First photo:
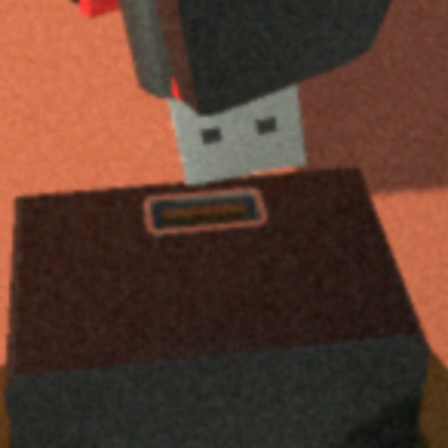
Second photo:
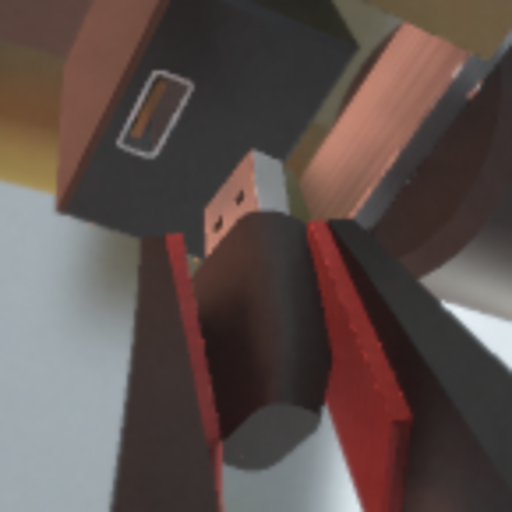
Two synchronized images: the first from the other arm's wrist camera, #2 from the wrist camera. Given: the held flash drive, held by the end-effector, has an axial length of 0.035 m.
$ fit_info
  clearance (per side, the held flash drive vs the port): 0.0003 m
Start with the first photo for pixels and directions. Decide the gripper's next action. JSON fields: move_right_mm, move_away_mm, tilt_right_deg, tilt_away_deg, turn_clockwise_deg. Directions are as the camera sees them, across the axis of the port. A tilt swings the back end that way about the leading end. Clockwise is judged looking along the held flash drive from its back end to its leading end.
{"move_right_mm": -4.2, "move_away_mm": 9.5, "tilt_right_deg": 8, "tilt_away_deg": 1, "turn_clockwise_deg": -2}
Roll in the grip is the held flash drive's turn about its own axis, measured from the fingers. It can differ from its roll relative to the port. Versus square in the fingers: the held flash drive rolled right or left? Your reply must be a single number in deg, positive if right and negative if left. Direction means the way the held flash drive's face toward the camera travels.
-29
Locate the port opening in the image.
(204, 210)
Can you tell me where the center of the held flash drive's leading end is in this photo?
(243, 161)
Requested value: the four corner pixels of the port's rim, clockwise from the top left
(149, 200), (254, 191), (261, 220), (152, 230)
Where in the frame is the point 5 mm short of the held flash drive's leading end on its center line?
(236, 122)
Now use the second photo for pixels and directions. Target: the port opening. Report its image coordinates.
(154, 115)
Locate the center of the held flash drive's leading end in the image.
(242, 186)
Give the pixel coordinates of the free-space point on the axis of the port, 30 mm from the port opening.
(170, 254)
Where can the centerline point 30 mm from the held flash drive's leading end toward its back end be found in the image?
(261, 391)
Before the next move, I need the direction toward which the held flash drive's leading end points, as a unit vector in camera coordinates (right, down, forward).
[0.03, -0.65, 0.76]
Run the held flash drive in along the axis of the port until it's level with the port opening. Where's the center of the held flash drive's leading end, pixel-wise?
(226, 122)
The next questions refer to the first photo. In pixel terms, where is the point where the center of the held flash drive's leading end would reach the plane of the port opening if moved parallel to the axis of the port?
(242, 271)
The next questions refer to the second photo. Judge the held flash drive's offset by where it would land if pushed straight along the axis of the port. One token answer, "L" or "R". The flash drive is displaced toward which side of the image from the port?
R
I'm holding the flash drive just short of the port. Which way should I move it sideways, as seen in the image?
Left.
